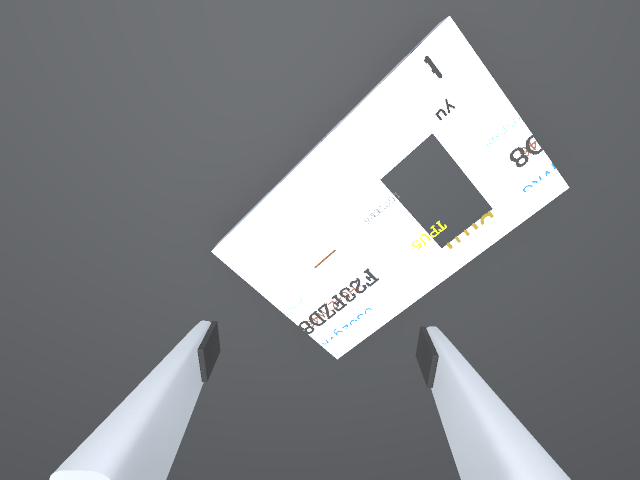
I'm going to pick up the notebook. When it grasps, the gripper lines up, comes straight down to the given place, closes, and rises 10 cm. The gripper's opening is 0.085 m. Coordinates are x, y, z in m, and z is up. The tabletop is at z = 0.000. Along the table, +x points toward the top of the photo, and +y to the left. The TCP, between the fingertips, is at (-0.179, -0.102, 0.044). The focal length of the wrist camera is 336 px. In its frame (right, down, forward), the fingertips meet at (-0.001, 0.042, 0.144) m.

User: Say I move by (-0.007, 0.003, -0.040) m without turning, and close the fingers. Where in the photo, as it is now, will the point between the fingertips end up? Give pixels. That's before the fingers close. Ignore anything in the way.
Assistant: (313, 301)

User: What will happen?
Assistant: A finger hits the notebook on the way in.

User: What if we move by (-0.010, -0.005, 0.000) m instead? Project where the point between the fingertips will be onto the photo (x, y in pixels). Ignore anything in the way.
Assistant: (328, 356)

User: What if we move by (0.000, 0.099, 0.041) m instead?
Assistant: (7, 418)
